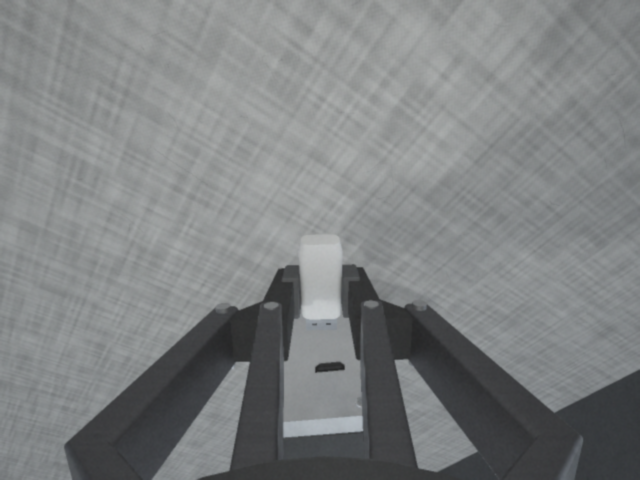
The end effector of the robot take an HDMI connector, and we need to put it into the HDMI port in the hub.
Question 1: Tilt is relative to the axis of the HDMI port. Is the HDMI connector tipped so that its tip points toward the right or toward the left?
Its tip points toward the left.
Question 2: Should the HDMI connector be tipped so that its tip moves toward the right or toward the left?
Its tip should move toward the right.
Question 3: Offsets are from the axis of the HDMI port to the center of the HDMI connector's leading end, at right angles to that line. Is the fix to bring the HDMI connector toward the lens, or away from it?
Toward the lens, 6 mm.
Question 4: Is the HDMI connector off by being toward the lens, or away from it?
Away from the lens, 6 mm.
